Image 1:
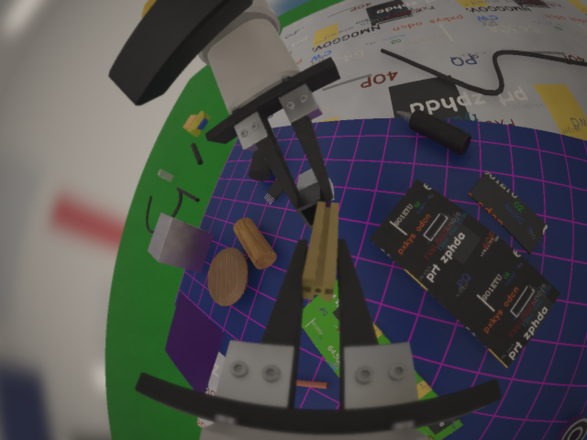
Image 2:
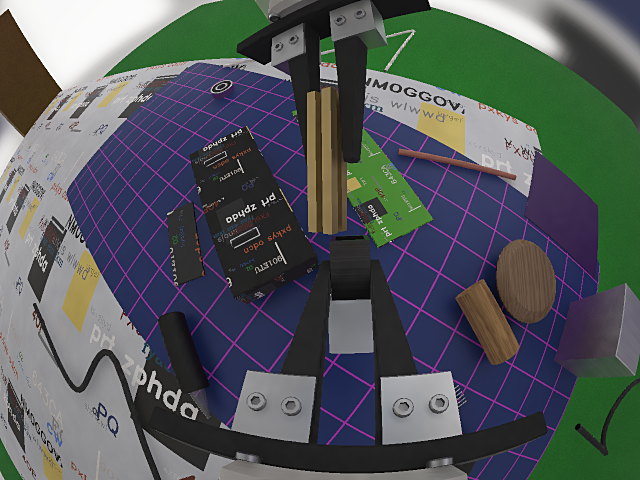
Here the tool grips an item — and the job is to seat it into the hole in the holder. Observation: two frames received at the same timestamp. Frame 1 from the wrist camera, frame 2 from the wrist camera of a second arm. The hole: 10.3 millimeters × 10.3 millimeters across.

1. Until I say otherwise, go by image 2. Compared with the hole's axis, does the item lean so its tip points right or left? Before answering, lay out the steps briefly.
Tip at [327, 230]
50 mm back along its center line: [326, 93]
If it were straight, that would be at [321, 97]
The difference has a component of 5.6 px right
At about 2.74 px/mm, that's 5.6 / 2.74 = 2.0 mm
Its tail end leans asin(2.0 / 50) = 2° that way, so its tip points left
Answer: Left

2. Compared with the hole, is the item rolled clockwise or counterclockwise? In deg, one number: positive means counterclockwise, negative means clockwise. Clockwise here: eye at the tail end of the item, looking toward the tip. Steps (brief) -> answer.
Across its tip, its midline runs from [316, 229] to [339, 232]
Matched to the hole, that would run from [314, 230] to [341, 231]
So it's rolled about 30° clockwise
Answer: -30

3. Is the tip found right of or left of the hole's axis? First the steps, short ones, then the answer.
Tip at [327, 230], hole at [349, 237]
Gap along the axis ≈ 2.8 mm
Pushed straight in, it lands at [328, 238]
Its miss has a component of 21.2 px left
Scale that way ≈ 2.78 px/mm
Offset = 21.2 / 2.78 = 7.6 mm
Answer: Left

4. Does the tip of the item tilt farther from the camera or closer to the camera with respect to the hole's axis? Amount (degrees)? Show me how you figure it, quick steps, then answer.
Tip at [327, 230]
50 mm back along its center line: [326, 93]
If it were straight, that would be at [321, 97]
The difference has a component of 4.3 px closer to the camera
At about 1.09 px/mm, that's 4.3 / 1.09 = 3.9 mm
Its tail end leans asin(3.9 / 50) = 4° that way, so its tip points farther from the camera
Answer: Farther, 4 degrees
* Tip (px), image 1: [327, 211]
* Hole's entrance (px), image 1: [314, 214]
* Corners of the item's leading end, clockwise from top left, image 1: [317, 201], [338, 203], [337, 220], [317, 219]
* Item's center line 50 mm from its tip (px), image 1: [318, 290]
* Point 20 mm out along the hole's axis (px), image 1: [313, 239]
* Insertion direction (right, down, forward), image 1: [0.09, -0.55, 0.83]
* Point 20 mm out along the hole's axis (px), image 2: [347, 182]
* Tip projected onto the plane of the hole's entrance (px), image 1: [327, 208]

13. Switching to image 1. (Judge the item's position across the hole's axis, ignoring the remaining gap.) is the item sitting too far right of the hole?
yes

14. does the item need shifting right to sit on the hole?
no
